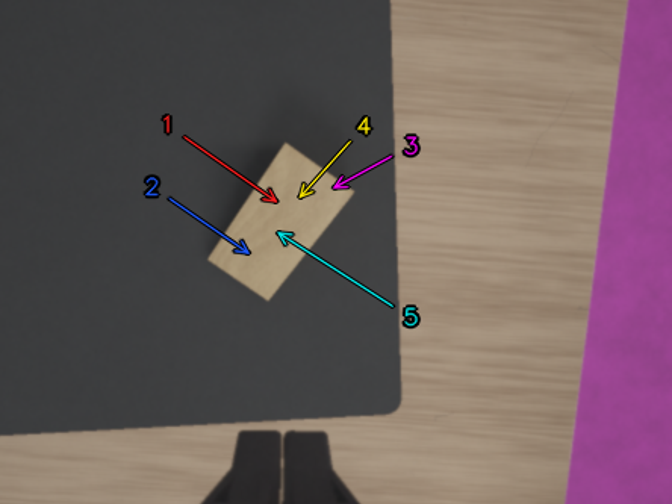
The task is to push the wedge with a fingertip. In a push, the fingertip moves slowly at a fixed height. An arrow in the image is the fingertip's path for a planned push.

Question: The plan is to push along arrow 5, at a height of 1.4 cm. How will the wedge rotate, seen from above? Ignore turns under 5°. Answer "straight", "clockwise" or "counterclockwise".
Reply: clockwise
